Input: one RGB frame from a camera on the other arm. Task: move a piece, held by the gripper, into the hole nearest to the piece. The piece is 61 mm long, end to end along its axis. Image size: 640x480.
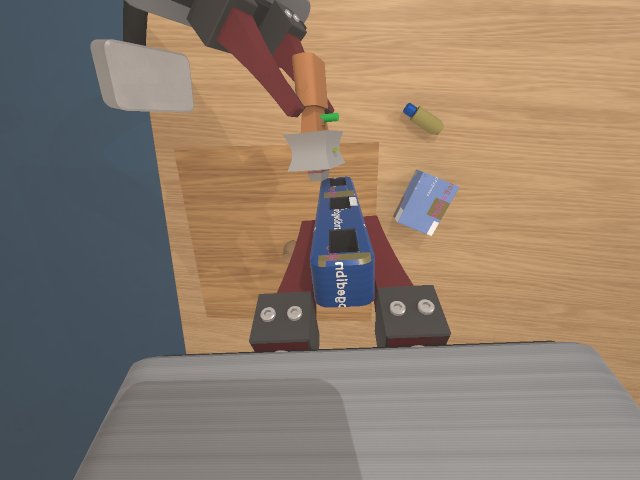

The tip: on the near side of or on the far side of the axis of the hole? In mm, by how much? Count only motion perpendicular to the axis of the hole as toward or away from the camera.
Unclear from this view: probably between 5 mm to the near side and 6 mm to the far side. I'd look again from closer, or from another side.

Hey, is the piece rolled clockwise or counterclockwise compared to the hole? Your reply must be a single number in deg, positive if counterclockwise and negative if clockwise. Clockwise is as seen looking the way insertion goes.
-14.7

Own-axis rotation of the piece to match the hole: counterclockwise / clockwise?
counterclockwise

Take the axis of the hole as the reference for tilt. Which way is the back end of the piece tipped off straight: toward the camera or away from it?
The back end is tipped away from the camera.

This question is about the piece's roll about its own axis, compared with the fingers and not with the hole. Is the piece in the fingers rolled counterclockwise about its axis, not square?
yes

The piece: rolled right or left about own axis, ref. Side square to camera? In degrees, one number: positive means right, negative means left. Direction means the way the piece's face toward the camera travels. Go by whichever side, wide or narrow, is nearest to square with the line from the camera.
-18.2
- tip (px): x=319, y=179
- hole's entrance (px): x=337, y=181
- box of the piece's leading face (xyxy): [311, 177, 327, 181]
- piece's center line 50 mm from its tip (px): x=311, y=83
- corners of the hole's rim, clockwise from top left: x=330, y=179, x=344, y=177, x=345, y=184, x=330, y=186
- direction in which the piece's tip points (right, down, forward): [0.09, 0.94, 0.33]
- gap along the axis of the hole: 2 mm
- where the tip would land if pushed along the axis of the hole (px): x=320, y=183
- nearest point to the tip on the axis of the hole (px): x=337, y=178
